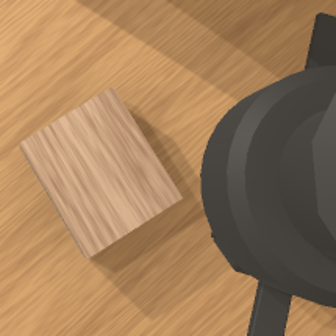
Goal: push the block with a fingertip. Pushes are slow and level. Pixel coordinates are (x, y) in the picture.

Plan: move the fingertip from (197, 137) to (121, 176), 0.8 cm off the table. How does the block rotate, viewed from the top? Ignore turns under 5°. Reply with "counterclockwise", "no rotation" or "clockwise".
clockwise
